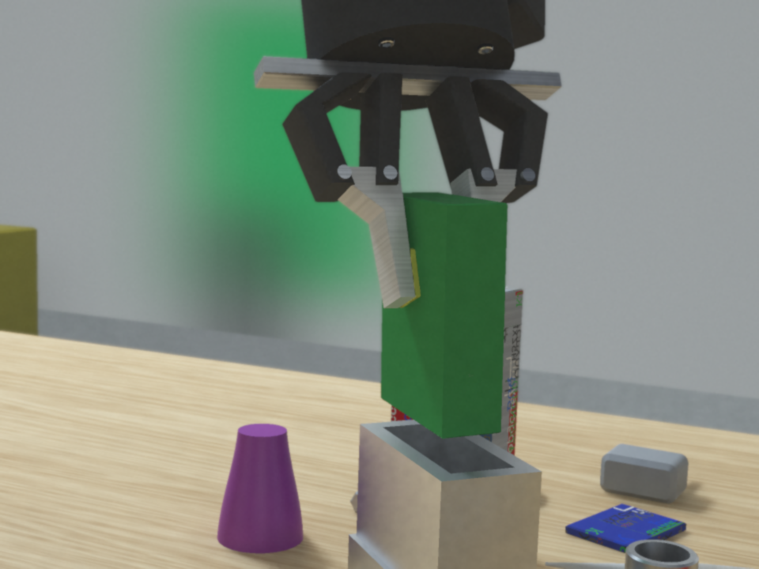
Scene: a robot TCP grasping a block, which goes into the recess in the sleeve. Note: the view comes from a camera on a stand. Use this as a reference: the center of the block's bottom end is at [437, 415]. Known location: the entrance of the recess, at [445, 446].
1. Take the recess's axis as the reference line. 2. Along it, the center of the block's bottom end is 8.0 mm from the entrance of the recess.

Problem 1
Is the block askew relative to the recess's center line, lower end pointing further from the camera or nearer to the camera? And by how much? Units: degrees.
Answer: 0 degrees
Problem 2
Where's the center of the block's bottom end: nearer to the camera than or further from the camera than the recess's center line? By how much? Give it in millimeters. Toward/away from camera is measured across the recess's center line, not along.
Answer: 7.2 mm further
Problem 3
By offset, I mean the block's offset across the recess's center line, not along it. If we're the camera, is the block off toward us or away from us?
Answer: away from us
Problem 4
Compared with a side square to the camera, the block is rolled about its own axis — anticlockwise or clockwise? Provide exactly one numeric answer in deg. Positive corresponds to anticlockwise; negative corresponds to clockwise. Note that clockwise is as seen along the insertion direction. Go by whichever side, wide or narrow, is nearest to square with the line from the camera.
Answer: 24
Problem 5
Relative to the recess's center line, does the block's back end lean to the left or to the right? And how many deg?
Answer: 1 degree left
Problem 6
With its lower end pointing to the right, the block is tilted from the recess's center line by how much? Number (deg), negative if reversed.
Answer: 1
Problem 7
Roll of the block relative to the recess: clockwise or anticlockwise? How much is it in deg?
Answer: 1 degree clockwise
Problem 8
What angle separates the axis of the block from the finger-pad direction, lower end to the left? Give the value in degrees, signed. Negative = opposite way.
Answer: -1
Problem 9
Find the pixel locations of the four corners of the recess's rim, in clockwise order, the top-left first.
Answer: [382, 427], [440, 422], [515, 467], [450, 473]
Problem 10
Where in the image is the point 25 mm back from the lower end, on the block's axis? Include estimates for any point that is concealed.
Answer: [439, 339]
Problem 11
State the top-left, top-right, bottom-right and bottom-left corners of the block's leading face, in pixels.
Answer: [382, 399], [433, 395], [499, 433], [442, 438]
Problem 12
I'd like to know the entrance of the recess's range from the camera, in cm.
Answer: 36.0 cm
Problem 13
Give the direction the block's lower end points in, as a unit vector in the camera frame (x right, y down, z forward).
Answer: [-0.01, 0.99, 0.15]
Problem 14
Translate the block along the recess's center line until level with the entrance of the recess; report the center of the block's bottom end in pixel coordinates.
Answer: [436, 439]
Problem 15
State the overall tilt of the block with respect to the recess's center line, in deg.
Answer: 1
